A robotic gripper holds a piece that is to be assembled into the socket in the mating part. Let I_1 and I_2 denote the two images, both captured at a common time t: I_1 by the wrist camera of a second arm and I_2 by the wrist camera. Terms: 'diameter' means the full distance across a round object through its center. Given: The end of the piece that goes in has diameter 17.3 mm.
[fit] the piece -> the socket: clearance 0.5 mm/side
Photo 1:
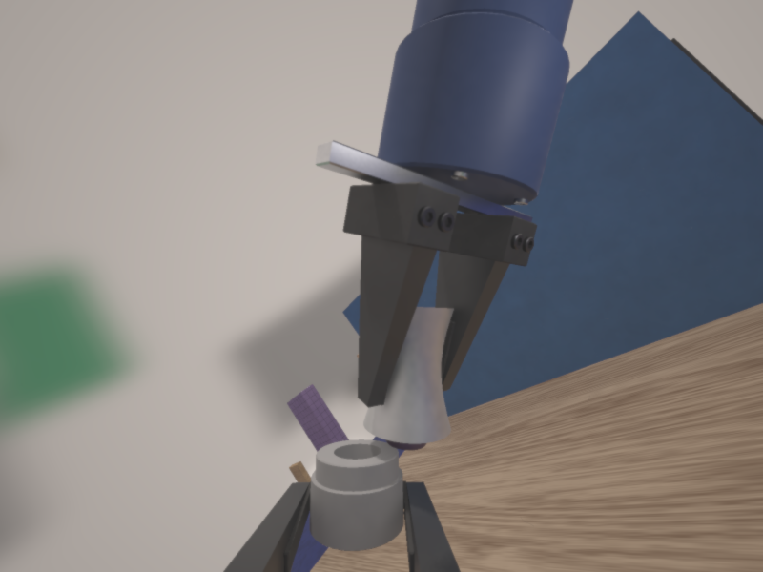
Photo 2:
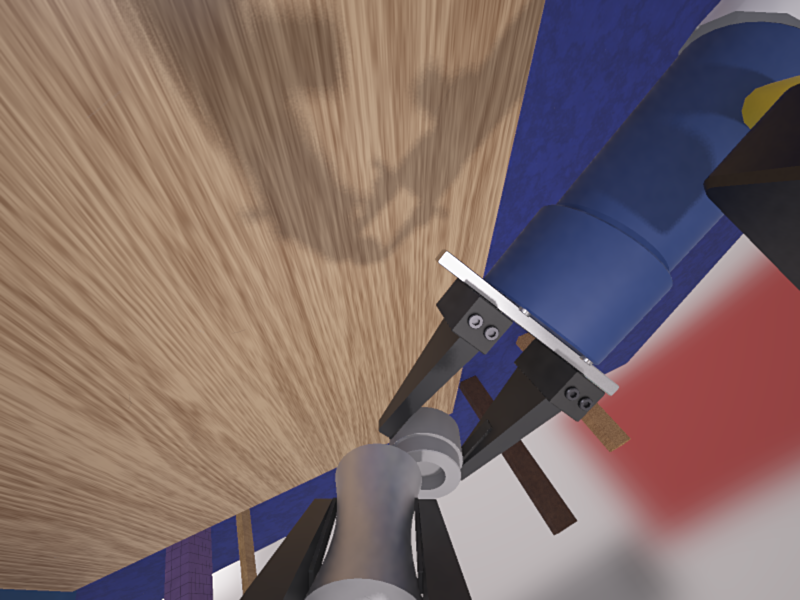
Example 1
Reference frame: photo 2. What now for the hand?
Swing the piece's tail end 2° to the left and 8° away from the viewer, pivoting on its tip. Shift the piece 19.7 mm to the right and 5.3 mm away from the viewer. Then guide it straight in.
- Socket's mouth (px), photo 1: (357, 451)
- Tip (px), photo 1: (406, 441)
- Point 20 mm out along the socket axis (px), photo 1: (358, 396)
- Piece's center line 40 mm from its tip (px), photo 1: (409, 342)
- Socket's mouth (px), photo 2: (424, 476)
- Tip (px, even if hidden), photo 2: (379, 467)
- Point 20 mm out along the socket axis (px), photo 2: (424, 523)
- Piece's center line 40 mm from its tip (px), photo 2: (369, 567)
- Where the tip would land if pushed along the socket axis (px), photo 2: (380, 463)
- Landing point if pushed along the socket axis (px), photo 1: (406, 445)
